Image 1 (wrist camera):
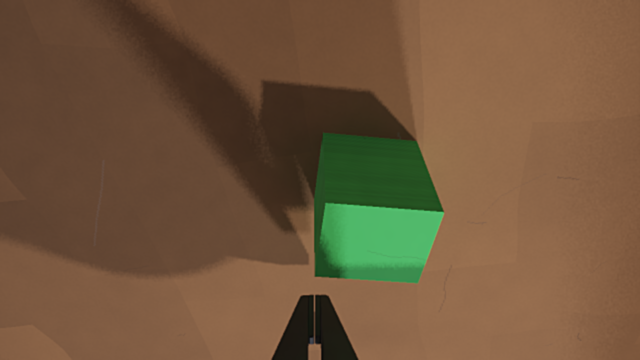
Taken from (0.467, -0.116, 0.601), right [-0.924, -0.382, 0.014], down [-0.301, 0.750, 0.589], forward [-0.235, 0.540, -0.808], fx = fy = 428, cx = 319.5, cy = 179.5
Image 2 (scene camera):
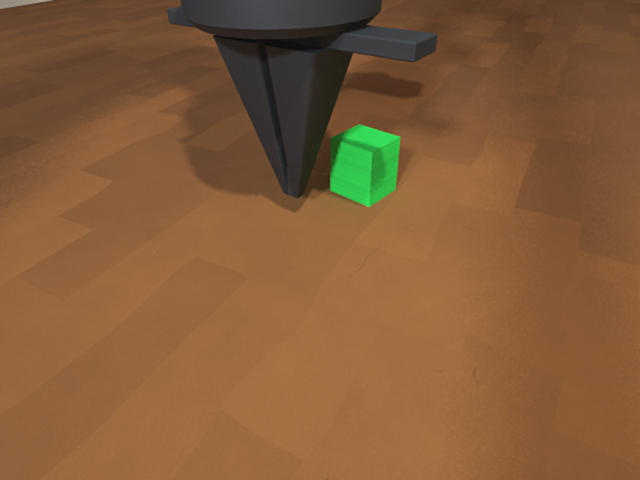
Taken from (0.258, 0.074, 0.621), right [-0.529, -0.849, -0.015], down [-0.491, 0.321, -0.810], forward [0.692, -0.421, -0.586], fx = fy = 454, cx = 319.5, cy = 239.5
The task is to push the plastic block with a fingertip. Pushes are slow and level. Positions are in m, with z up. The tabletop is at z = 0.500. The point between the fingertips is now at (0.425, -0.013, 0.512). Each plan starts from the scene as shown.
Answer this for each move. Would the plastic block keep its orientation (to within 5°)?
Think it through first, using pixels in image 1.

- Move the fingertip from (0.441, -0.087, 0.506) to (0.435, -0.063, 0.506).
Center of mass: (368, 205)
Path: (368, 70) to (352, 159)
Looking along the push, its line passes 0.005 m right of the center of mass.
Pushing on the right turns it counterclockwise.
Answer: No

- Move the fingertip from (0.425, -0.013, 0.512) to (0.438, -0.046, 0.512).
Center of mass: (368, 205)
Path: (314, 298) to (314, 215)
Looking along the push, its line passes 0.014 m left of the center of mass.
Pushing on the left turns it clockwise.
Answer: No

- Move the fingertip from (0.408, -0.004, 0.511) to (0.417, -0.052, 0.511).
Center of mass: (368, 205)
Path: (351, 323) to (394, 216)
Looking along the push, its line passes 0.009 m right of the center of mass.
Pushing on the right turns it counterclockwise.
Answer: No

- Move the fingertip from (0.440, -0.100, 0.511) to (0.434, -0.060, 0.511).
Center of mass: (368, 205)
Path: (406, 21) to (351, 181)
Looking along the push, its line passes 0.005 m right of the center of mass.
Pushing on the right turns it counterclockwise.
Answer: No

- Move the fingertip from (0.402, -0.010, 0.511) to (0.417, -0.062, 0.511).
Center of mass: (368, 205)
Path: (373, 319) to (411, 192)
Looking along the push, its line passes 0.011 m right of the center of mass.
Pushing on the right turns it counterclockwise.
Answer: No

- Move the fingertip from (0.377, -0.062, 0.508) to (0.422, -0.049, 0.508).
Center of mass: (368, 205)
Path: (530, 225) to (372, 213)
Looking along the push, its line passes 0.008 m left of the center of mass.
Pushing on the left turns it clockwise.
Answer: No
